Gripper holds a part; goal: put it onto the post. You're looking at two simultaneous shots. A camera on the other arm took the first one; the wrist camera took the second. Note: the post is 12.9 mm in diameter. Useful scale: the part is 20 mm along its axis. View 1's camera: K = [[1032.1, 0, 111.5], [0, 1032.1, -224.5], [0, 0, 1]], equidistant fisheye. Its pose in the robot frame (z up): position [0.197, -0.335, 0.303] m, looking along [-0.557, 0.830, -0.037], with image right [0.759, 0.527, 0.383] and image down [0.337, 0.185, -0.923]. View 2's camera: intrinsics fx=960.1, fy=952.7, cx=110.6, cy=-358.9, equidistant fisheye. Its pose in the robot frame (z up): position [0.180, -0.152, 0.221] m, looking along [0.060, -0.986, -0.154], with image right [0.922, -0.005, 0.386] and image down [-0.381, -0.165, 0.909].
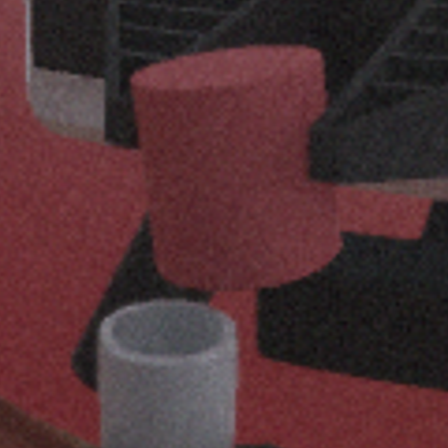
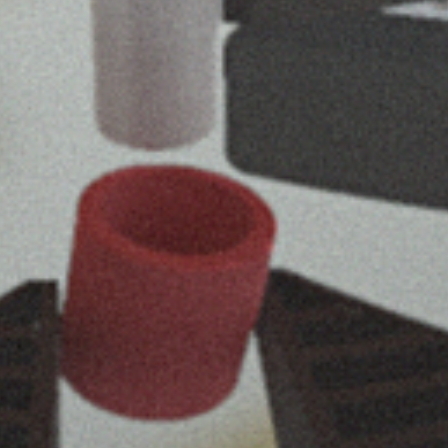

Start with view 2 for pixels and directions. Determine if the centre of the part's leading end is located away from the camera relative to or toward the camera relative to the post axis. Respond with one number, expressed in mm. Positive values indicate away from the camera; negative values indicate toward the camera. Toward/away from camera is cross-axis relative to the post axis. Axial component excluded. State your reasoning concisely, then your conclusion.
View 2: leading end at (178, 211), post at (155, 122)
View 1: leading end at (248, 255), post at (168, 329)
Let g be the gap along the axis, d the offset away from view 2's camera, and s the offset to the right in view 2
s ≈ 2.2 mm
In view 2 it looks 8.9 mm out along the axis: 0.87 g - 0.48 d + 0.01 s = 8.9
In view 1 it looks 8.2 mm across the axis (right is positive): -0.44 d + 0.9 s = 8.2
Solving: g = 2.4 mm, d = -14.1 mm
Answer: -14.1
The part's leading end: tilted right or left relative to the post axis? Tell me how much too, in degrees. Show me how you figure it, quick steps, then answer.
Leading end at (178, 211)
20 mm back along its center line: (149, 358)
If it were straight, that would be at (176, 358)
The difference has a component of 27.3 px left
At about 9.85 px/mm, that's 27.3 / 9.85 = 2.8 mm
Its back end leans asin(2.8 / 20) = 8° that way, so its leading end points right
Answer: Right, 8 degrees
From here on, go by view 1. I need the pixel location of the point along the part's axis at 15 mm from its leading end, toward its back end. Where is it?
(232, 118)
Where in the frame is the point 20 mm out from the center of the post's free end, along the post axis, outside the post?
(168, 131)
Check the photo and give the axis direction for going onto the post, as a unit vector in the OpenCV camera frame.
[0.01, 1.00, -0.03]
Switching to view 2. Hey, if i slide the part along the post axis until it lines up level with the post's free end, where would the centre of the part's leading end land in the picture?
(178, 191)
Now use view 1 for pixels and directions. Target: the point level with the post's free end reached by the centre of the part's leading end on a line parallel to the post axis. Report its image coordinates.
(248, 275)
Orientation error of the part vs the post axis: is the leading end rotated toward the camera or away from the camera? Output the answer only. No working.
Toward
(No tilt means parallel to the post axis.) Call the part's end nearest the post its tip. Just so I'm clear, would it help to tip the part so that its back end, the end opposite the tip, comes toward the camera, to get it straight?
Yes
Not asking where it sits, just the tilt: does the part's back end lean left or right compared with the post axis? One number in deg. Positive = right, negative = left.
-7
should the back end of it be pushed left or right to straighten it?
right
